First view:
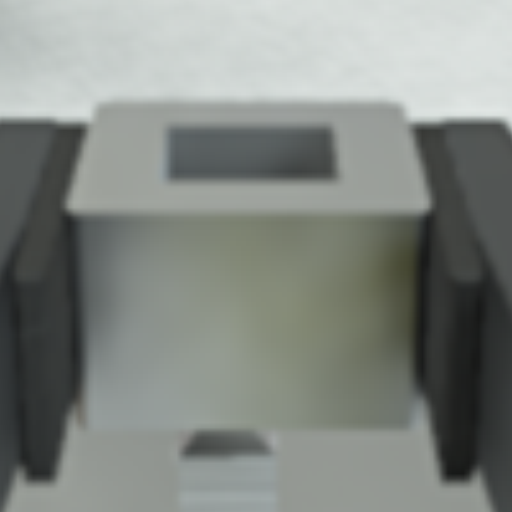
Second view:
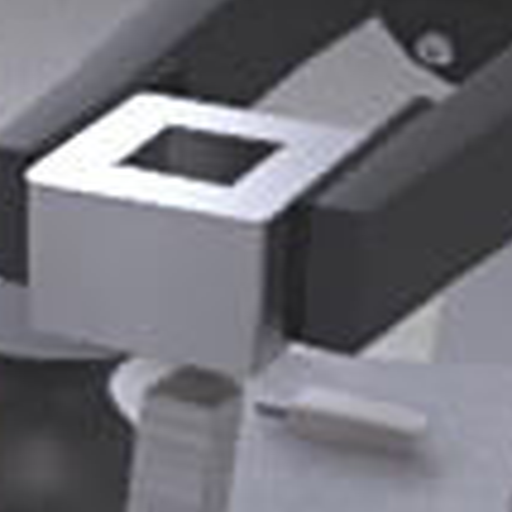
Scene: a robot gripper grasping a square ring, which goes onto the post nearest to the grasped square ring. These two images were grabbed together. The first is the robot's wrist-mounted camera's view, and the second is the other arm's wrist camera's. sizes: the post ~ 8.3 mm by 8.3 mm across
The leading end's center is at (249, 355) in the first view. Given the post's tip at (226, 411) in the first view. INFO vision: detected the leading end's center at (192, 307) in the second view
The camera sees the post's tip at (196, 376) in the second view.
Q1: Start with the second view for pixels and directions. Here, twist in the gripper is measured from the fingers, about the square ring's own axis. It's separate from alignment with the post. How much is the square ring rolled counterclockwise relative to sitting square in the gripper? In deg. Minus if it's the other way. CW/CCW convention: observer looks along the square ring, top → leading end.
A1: 0
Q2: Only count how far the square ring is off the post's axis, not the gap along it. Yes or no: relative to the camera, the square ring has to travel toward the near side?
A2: Yes
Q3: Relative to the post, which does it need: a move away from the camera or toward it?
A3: toward
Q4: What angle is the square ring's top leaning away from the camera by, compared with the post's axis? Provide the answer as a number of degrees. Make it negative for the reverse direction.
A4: -7
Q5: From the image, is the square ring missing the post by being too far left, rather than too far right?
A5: Yes
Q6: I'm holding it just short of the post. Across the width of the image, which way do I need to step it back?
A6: To the right.
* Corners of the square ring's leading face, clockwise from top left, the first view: (102, 291), (398, 291), (424, 432), (73, 432)
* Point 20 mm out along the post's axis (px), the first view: (216, 211)
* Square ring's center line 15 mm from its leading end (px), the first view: (249, 188)
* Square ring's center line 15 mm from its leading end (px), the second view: (197, 181)
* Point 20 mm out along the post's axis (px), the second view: (219, 202)
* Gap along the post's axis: 7.1 mm
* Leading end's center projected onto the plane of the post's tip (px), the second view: (184, 366)
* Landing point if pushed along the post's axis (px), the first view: (252, 423)
